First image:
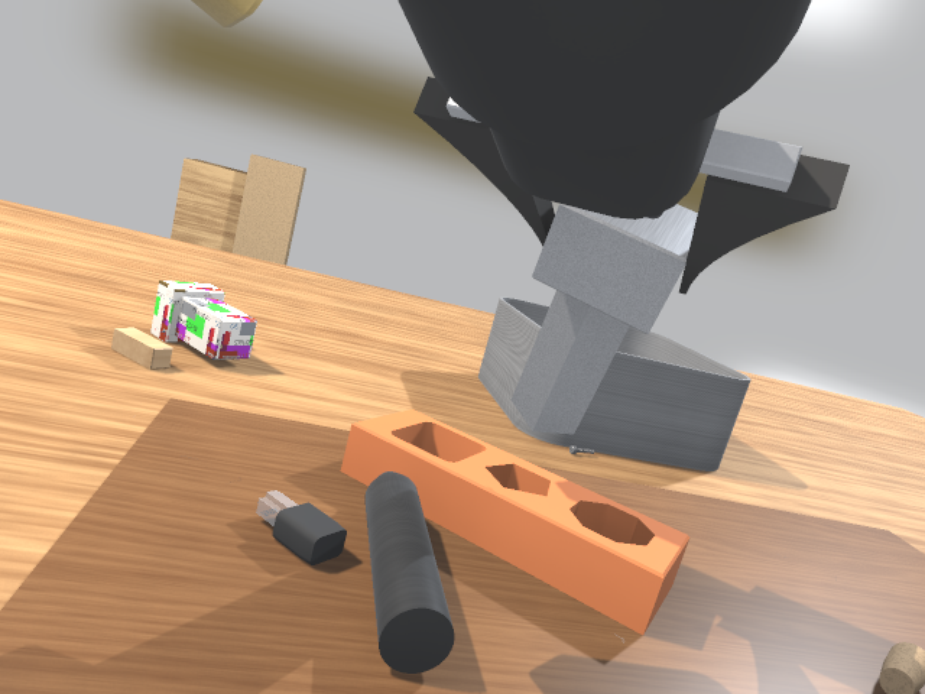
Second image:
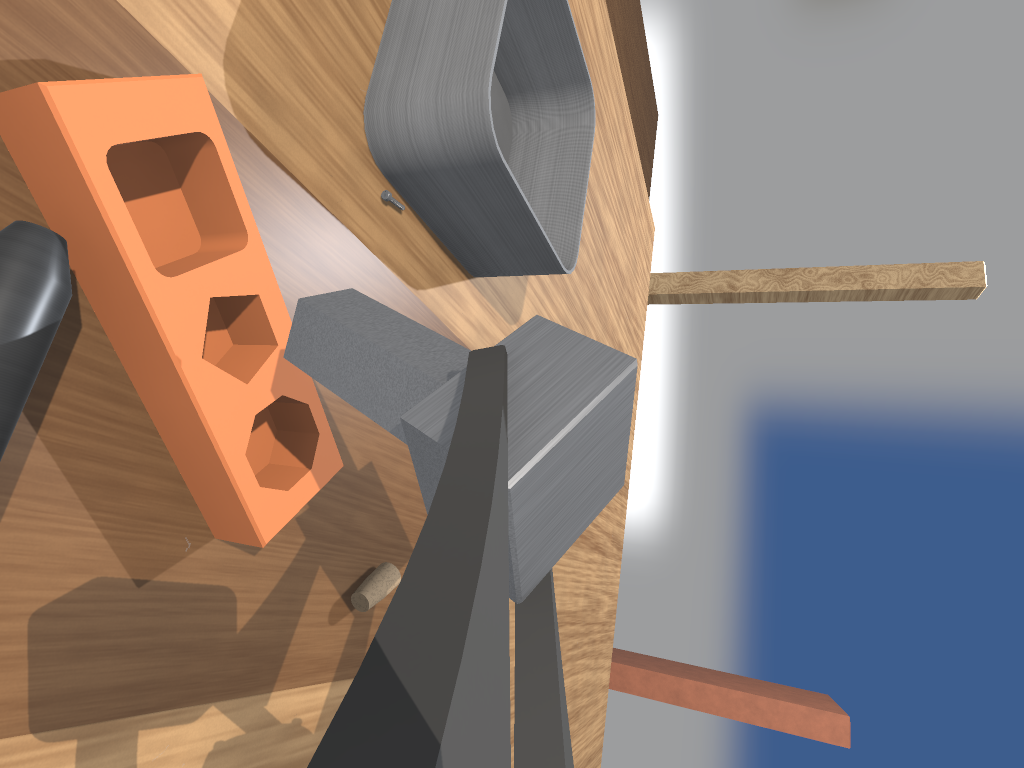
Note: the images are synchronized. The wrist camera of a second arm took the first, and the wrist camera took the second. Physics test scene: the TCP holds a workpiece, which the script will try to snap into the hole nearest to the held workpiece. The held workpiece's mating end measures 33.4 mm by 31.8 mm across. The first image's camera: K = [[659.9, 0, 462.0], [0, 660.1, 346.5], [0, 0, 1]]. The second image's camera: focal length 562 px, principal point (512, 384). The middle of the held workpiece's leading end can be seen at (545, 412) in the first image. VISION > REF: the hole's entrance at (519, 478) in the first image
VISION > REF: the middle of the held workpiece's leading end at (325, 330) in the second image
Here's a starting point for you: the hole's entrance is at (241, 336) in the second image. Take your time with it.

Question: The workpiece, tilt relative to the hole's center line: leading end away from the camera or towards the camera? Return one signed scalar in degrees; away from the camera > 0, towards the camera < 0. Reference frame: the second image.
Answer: 13.6

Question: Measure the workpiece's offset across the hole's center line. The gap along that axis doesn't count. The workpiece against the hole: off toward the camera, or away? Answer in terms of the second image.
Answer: away

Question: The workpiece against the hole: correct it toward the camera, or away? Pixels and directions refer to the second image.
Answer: toward the camera

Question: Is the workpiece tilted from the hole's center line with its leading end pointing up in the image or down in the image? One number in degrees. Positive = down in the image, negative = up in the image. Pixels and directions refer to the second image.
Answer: -20.9

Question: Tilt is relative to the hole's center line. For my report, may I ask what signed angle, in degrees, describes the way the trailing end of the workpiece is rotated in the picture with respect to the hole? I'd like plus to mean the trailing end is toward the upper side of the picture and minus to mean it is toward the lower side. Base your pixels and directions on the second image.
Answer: -20.9°

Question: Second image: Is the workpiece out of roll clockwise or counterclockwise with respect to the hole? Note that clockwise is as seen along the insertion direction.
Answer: counterclockwise

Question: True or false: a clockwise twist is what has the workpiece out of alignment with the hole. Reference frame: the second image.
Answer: False

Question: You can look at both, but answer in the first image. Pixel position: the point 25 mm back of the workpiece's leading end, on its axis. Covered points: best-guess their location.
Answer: (563, 374)

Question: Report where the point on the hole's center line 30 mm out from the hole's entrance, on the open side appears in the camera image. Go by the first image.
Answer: (537, 421)

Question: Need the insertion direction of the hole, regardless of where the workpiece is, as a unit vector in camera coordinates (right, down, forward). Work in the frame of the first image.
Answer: [-0.25, 0.95, 0.20]

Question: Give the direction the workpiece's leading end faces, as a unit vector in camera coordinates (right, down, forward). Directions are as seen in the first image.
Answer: [-0.25, 0.77, 0.59]

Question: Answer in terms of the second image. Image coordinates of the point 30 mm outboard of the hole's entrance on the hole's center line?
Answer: (305, 336)

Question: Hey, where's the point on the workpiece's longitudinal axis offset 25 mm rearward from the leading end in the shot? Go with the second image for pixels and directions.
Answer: (369, 357)

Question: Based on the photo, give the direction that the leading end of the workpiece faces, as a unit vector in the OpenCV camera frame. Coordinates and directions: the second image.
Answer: [-0.75, -0.41, 0.52]

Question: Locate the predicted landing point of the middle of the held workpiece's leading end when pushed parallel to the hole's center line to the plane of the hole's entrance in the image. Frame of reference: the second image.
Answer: (253, 330)

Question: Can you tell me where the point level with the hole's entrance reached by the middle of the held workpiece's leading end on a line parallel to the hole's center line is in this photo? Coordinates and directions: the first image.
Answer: (526, 476)
